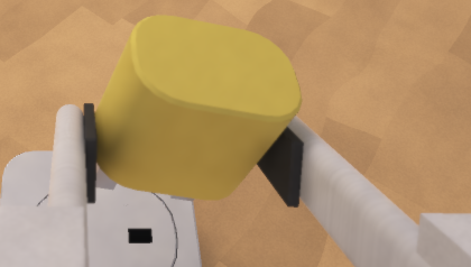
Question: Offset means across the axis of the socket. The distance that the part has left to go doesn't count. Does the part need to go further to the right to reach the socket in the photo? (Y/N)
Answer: N
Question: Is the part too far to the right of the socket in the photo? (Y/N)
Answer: Y
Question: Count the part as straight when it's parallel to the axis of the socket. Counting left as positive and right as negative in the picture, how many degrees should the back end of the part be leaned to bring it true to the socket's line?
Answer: 16.9°
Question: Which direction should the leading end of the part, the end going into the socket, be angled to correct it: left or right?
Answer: right
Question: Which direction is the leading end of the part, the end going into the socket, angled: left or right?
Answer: left
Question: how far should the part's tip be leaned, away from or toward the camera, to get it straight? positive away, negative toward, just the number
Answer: +1.9°
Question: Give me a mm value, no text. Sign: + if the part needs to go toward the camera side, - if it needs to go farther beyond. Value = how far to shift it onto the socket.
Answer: 3.2
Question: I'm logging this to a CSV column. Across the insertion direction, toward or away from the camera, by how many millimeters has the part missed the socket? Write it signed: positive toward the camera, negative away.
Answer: -3.2
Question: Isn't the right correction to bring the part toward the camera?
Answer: Yes
